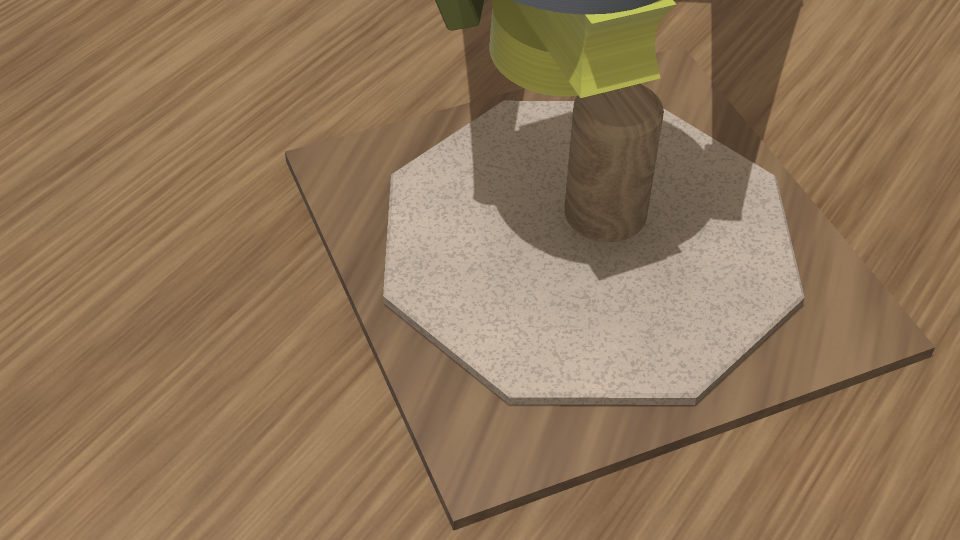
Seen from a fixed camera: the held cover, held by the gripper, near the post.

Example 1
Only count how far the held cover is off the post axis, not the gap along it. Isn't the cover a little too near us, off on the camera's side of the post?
Yes
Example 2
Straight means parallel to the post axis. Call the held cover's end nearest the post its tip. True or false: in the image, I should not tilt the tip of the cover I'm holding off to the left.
True
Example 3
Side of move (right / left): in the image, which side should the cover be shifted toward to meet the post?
Right
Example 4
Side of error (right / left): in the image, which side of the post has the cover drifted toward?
Left
